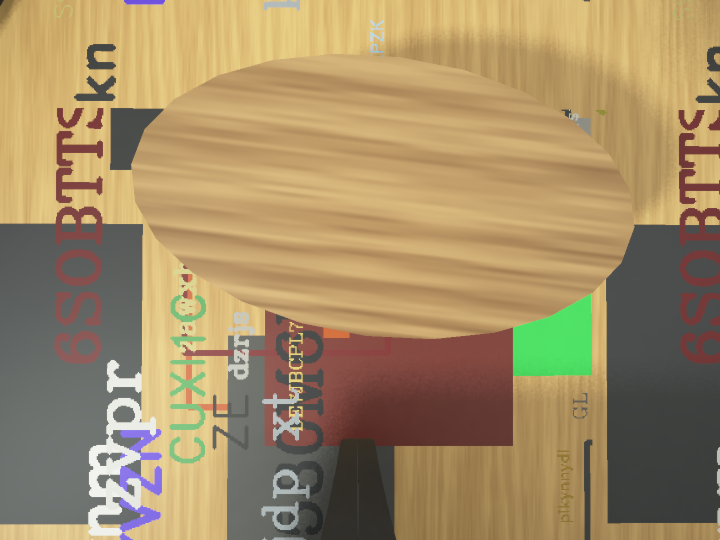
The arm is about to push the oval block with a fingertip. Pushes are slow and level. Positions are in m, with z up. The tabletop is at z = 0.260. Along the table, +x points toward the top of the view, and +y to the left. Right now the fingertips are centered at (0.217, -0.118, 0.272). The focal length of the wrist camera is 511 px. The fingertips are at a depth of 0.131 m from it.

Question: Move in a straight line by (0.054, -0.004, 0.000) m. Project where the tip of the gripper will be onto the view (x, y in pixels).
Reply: (373, 235)

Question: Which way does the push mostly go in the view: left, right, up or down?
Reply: up

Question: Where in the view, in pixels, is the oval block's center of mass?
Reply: (378, 211)

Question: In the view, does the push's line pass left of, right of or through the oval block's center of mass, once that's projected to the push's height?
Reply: Through it

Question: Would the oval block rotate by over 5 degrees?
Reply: No

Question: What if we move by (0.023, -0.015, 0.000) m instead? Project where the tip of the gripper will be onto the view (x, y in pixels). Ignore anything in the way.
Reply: (417, 353)

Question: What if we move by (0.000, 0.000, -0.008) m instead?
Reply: (357, 434)
